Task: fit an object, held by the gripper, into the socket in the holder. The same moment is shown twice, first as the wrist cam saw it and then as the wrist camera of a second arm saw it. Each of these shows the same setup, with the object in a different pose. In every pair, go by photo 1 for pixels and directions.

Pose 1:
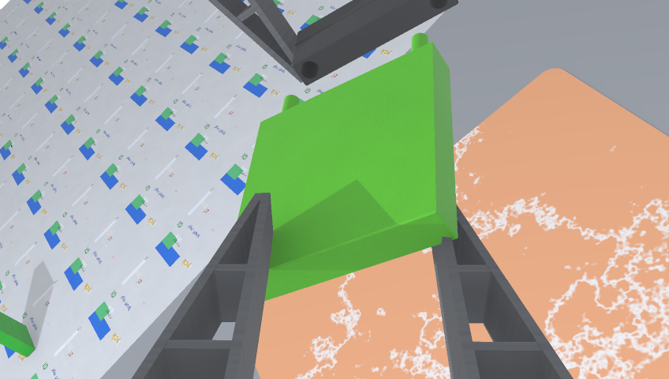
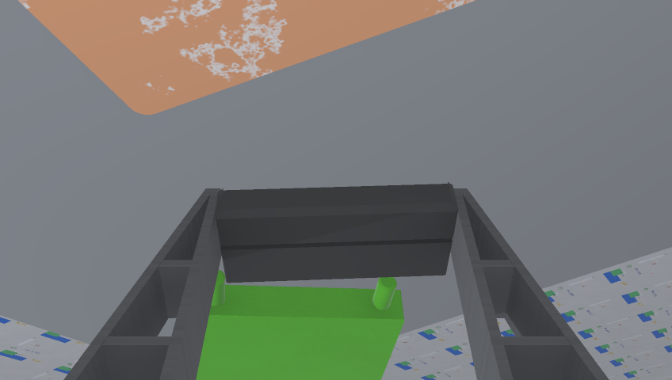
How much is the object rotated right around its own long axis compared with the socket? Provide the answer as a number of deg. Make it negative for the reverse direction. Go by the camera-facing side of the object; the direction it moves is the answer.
0

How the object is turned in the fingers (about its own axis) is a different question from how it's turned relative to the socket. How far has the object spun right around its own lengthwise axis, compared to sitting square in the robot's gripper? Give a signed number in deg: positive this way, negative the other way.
-32

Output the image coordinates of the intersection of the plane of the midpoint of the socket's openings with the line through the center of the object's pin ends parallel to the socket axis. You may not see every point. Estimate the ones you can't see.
[353, 56]

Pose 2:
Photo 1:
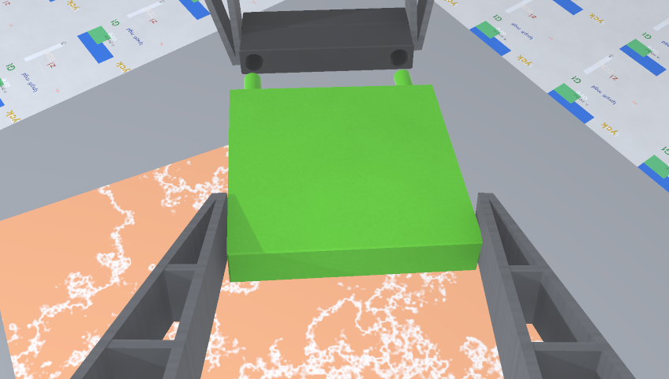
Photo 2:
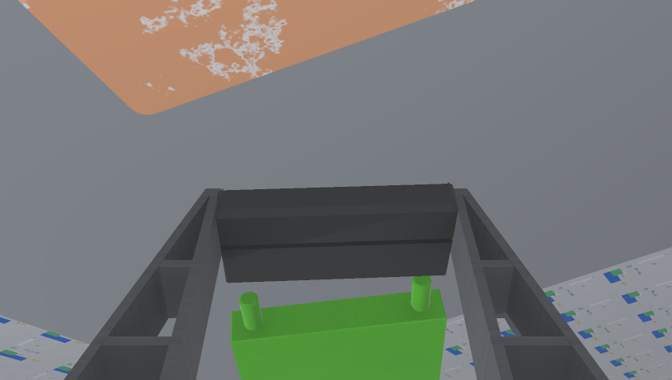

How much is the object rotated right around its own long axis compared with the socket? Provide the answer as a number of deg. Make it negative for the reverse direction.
3

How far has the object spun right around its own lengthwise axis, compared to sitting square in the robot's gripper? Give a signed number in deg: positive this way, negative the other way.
3

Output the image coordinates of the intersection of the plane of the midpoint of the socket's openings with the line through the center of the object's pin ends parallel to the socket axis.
[326, 59]

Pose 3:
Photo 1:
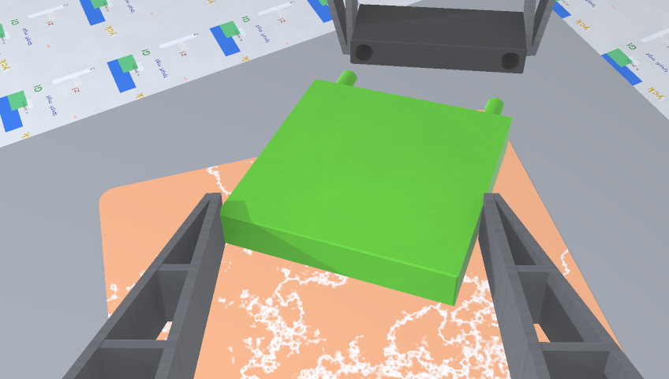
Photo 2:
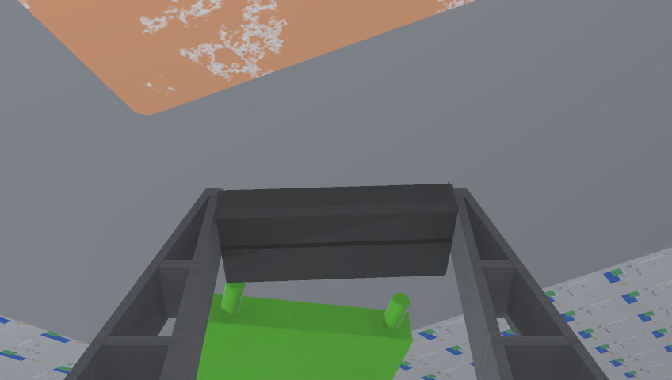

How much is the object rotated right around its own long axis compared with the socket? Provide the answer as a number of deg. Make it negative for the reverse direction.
0

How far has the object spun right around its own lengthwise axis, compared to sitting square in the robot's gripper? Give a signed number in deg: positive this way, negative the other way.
0

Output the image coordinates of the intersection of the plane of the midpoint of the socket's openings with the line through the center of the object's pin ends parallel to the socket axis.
[423, 64]

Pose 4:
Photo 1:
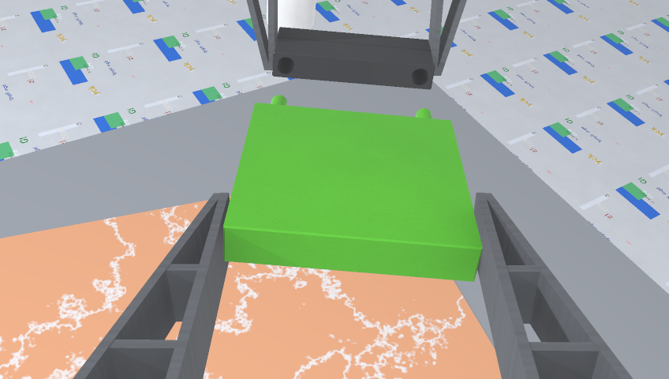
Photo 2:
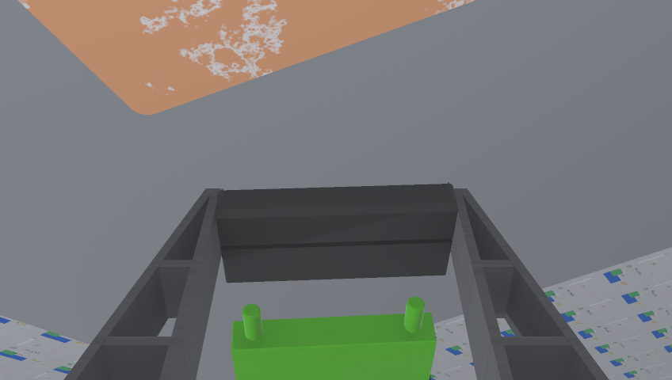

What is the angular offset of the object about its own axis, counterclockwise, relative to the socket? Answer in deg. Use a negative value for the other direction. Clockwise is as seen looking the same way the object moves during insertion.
0

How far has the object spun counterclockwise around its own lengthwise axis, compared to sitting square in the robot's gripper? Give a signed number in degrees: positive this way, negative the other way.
-6

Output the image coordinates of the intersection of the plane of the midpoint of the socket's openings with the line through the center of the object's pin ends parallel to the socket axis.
[351, 79]

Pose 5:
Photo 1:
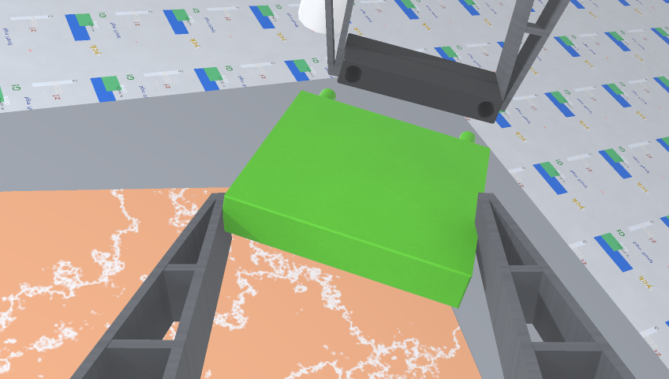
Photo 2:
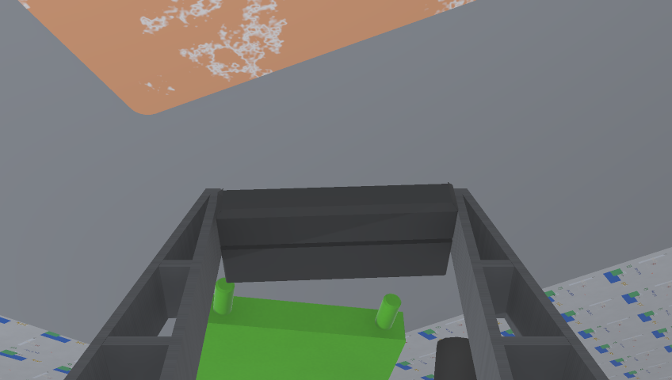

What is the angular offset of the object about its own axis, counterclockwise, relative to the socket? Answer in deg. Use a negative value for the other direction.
2

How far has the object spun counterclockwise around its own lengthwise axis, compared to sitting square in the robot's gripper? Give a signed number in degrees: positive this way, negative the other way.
-13

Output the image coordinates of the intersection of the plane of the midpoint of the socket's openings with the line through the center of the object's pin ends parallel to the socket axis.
[397, 95]

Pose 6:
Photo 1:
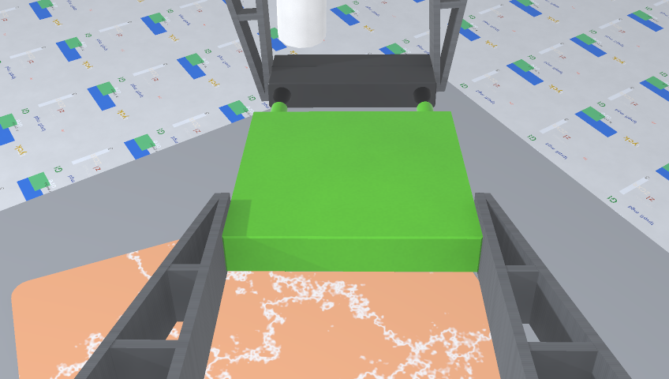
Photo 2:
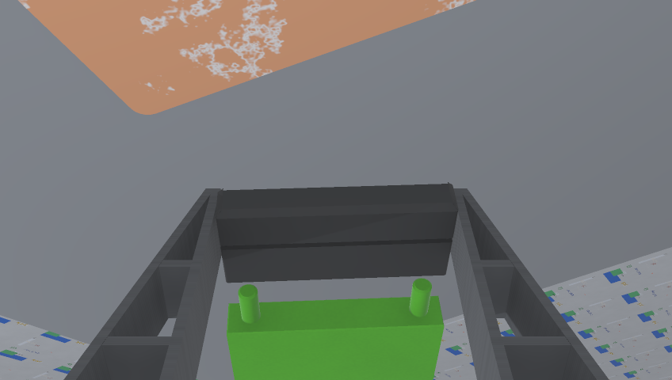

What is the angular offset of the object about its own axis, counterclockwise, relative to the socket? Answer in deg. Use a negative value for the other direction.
0

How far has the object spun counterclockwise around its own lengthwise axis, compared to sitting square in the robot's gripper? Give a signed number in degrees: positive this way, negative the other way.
0

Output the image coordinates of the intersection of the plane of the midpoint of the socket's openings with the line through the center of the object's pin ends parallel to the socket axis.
[351, 95]
